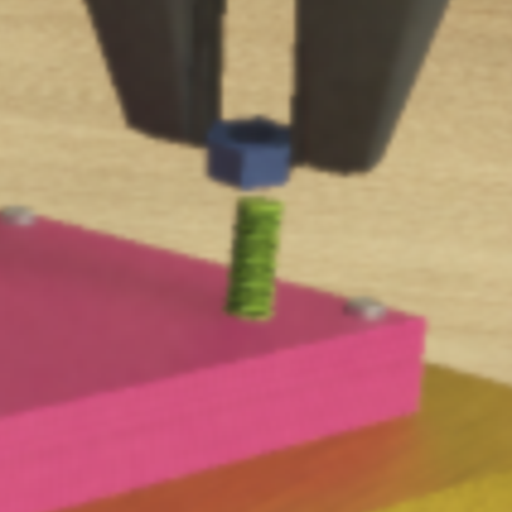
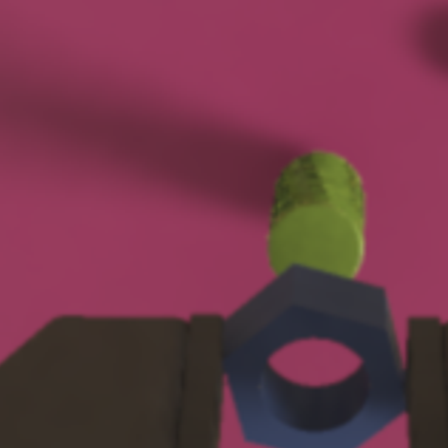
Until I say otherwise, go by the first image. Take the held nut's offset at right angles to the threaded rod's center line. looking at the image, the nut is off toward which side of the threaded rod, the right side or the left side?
the left side
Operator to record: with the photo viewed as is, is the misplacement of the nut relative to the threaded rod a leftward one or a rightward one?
Leftward
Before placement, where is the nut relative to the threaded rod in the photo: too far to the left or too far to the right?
It's too far to the left.
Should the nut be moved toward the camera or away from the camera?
away from the camera
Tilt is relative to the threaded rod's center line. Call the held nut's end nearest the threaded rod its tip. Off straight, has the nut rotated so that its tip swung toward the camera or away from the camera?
Away from the camera
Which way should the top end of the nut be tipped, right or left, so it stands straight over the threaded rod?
It should be tipped right.
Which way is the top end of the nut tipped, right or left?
It's tipped left.
